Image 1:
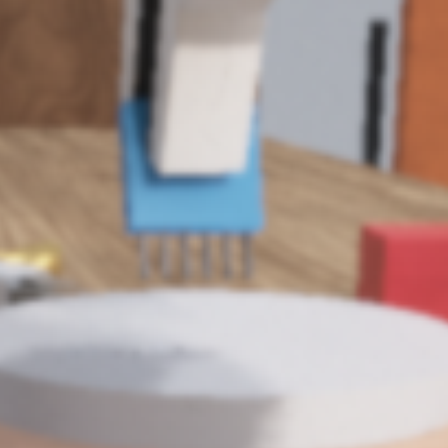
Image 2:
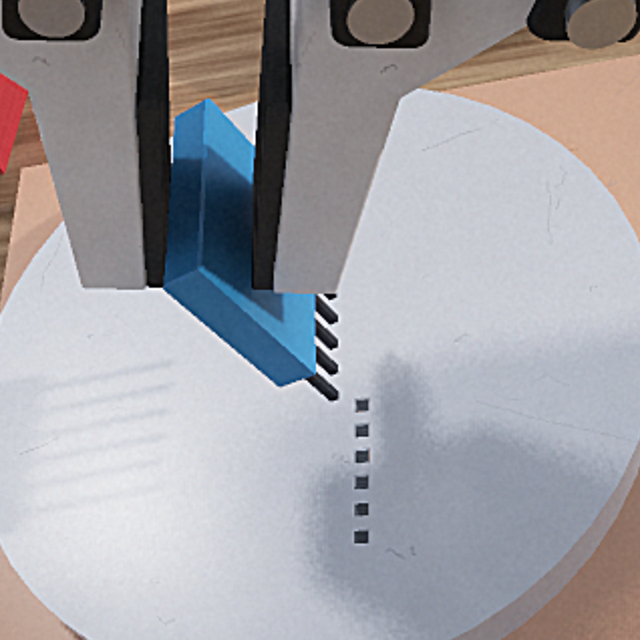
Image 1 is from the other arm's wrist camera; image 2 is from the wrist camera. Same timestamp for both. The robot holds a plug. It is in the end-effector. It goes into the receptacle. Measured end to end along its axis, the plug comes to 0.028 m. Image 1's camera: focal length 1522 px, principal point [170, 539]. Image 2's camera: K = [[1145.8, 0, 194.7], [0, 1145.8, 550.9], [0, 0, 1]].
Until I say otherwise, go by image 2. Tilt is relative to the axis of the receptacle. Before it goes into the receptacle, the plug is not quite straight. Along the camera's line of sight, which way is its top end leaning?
Away from the camera
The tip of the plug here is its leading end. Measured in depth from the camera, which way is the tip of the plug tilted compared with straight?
Toward the camera
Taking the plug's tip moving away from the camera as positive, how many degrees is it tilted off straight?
-6.9°
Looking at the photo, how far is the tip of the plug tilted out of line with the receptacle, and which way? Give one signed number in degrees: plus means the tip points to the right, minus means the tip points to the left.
18.5°
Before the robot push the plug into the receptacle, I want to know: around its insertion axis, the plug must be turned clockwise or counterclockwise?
Clockwise
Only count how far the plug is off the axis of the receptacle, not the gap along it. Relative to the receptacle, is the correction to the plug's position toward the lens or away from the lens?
Toward the lens
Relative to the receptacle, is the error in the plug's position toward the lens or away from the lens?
Away from the lens
